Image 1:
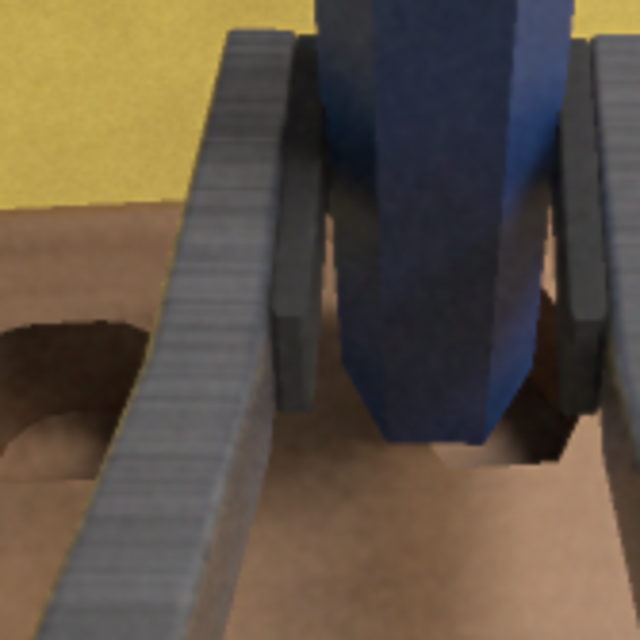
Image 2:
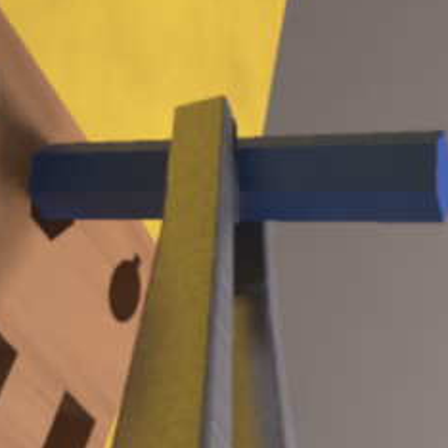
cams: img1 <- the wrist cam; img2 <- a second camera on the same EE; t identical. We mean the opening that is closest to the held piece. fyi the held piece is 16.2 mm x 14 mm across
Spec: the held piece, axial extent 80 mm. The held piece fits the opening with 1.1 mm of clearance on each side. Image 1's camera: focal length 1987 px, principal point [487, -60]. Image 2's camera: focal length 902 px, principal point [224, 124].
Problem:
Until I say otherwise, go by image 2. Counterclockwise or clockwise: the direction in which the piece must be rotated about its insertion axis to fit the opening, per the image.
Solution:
counterclockwise
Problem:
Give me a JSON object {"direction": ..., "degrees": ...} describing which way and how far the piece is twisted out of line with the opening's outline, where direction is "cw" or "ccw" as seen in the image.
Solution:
{"direction": "cw", "degrees": 4}
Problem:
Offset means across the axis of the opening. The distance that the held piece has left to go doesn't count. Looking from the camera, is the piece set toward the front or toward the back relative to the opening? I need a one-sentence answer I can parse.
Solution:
It is set toward the front.
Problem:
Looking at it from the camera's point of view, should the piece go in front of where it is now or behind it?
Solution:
behind
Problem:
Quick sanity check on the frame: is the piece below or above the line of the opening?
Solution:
Above
